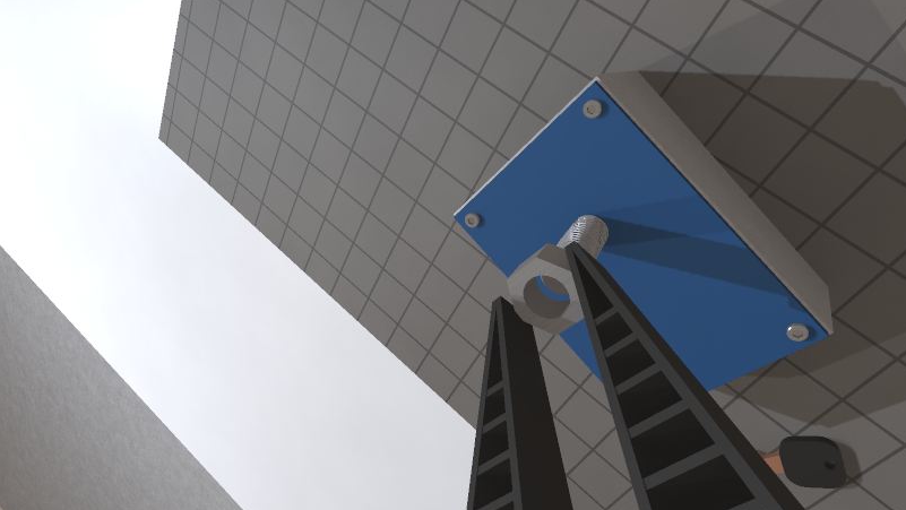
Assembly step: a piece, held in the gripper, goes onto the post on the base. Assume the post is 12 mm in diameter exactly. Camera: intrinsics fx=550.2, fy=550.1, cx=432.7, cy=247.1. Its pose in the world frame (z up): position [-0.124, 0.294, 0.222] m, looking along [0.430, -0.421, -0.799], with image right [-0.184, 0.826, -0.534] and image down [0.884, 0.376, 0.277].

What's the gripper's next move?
It's lined up and straight, so slide it straight on.
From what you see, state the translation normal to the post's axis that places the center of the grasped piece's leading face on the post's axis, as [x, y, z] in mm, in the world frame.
[0.0, 0.0, 0.0]
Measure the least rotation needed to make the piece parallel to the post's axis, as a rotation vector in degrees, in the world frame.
[-1, -1, 0]
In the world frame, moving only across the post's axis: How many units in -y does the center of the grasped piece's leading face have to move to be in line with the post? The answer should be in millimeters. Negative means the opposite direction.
0.0
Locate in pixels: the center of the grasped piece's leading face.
(557, 280)
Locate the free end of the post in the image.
(560, 276)
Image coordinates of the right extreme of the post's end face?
(581, 280)
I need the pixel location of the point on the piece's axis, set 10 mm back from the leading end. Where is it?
(546, 297)
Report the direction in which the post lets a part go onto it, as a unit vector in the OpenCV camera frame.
[0.46, -0.37, 0.81]
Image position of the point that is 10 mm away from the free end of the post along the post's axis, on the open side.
(550, 292)
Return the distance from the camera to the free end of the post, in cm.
15.4 cm
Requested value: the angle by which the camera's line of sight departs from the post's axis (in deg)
29°
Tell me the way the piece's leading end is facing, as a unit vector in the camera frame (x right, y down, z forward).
[0.47, -0.37, 0.80]
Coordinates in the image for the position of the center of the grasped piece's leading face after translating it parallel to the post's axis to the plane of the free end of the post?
(560, 276)
